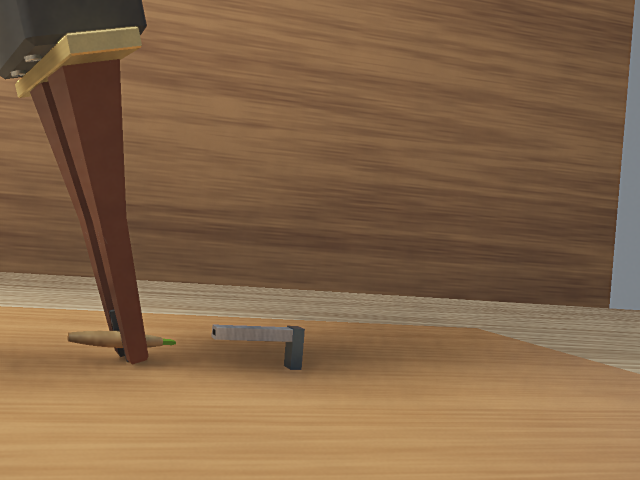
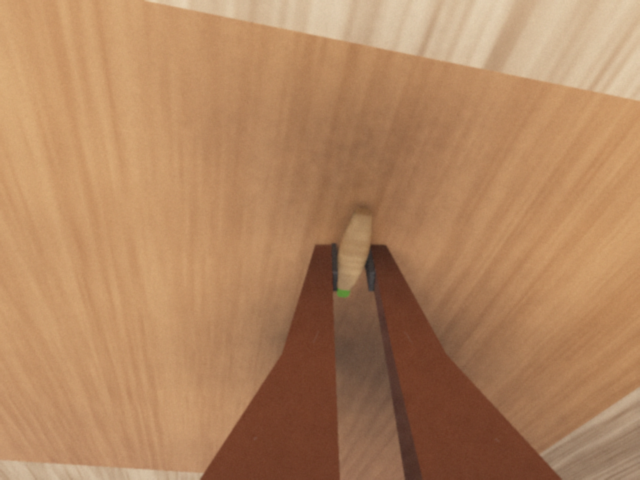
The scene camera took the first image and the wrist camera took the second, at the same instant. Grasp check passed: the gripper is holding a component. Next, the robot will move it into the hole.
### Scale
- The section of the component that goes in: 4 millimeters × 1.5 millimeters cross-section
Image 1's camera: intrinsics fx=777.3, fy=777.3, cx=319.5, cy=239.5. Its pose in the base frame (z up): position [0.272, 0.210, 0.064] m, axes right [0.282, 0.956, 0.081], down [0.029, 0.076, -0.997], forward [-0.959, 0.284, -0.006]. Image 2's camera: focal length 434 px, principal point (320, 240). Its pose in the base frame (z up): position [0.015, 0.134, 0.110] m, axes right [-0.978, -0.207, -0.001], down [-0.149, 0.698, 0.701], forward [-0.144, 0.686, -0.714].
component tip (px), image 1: (175, 342)
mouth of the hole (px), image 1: (214, 332)
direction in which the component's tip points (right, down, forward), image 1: [0.92, 0.10, 0.37]
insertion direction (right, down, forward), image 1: [0.93, 0.07, 0.35]
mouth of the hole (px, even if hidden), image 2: (317, 329)
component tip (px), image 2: (342, 296)
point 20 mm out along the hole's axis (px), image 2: (325, 292)
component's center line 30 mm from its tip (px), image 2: (358, 232)
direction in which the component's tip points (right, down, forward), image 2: [-0.12, 0.69, 0.71]
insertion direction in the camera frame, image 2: [-0.13, 0.71, 0.69]
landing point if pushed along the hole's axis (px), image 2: (336, 318)
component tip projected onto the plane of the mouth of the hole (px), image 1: (208, 343)

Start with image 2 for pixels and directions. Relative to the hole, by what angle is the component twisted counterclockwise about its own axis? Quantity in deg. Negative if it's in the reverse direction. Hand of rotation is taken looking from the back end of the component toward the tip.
-3

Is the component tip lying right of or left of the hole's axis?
right

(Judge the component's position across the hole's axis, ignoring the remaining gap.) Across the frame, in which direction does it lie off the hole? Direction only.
right

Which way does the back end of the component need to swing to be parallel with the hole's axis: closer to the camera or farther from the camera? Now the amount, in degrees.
farther, 2 degrees

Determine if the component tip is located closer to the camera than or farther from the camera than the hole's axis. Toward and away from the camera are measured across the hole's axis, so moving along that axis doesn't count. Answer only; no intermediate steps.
farther

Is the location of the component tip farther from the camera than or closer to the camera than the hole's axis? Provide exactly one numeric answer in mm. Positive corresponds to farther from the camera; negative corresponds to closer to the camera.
6
